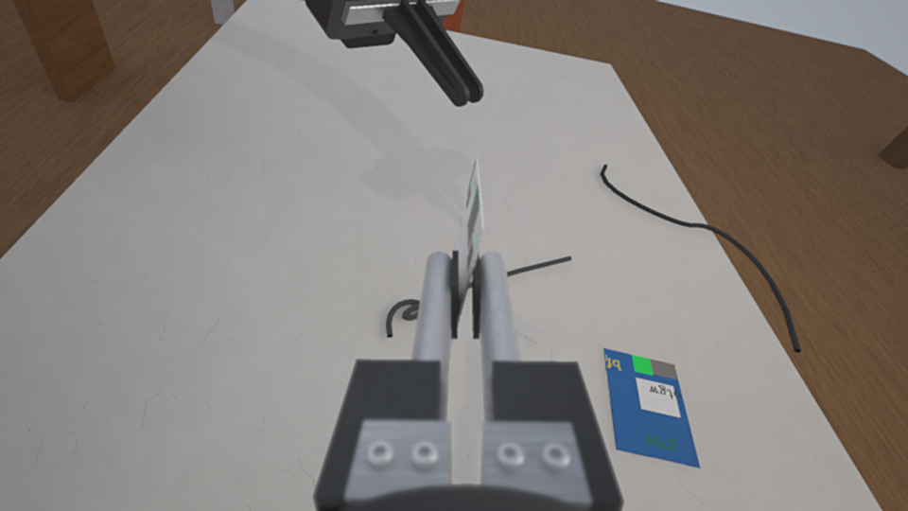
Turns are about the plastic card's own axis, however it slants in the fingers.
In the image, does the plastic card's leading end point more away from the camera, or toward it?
away
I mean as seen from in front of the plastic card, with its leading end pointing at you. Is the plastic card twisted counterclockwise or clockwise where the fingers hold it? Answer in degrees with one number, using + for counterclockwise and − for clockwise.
13
